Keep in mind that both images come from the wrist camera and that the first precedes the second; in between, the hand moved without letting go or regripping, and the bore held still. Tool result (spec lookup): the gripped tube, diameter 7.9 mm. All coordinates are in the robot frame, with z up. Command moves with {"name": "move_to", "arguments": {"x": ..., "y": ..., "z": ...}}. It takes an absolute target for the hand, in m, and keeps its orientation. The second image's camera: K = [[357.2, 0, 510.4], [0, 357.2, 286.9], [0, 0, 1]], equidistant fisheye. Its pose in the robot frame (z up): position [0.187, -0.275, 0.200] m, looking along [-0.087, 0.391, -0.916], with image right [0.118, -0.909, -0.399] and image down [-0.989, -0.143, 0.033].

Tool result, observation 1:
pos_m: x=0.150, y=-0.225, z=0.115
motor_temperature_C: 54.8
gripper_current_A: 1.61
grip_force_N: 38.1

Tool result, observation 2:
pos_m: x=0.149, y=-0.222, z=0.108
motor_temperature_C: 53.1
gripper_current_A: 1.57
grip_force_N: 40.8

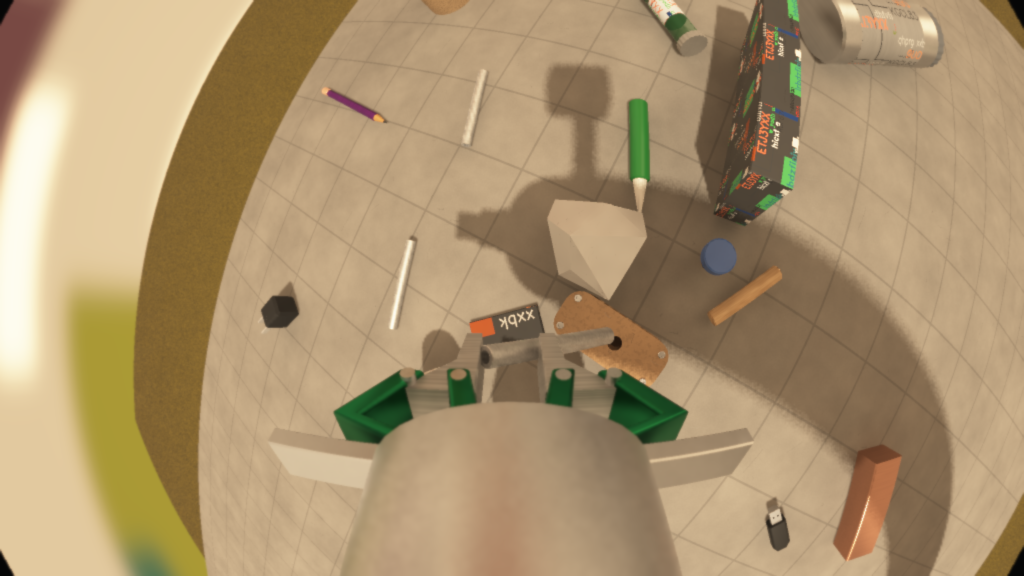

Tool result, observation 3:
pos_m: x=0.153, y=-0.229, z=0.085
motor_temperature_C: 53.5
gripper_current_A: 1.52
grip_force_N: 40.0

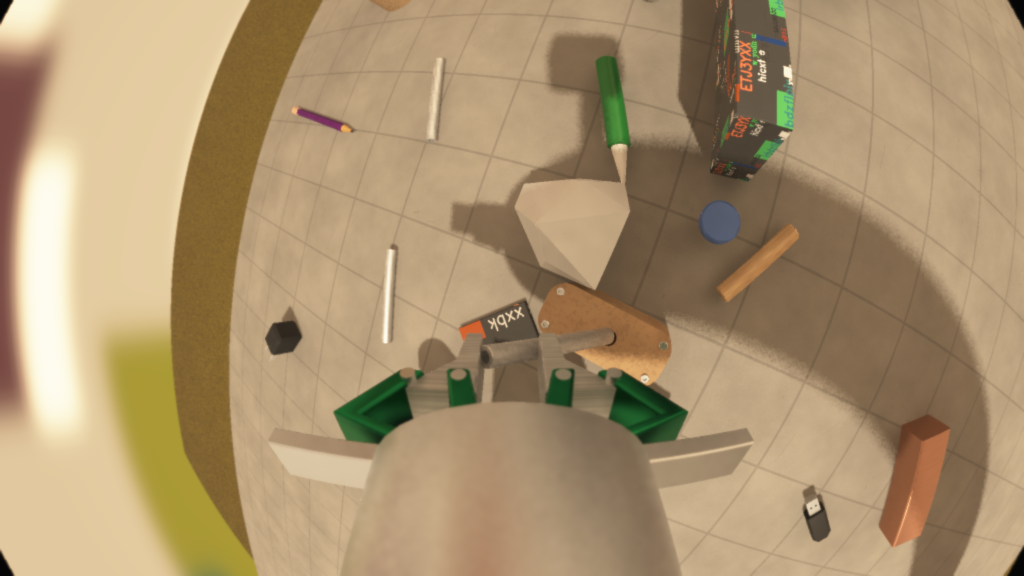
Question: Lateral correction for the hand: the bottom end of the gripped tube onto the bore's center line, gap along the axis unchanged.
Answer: {"name": "move_to", "arguments": {"x": 0.151, "y": -0.229, "z": 0.085}}
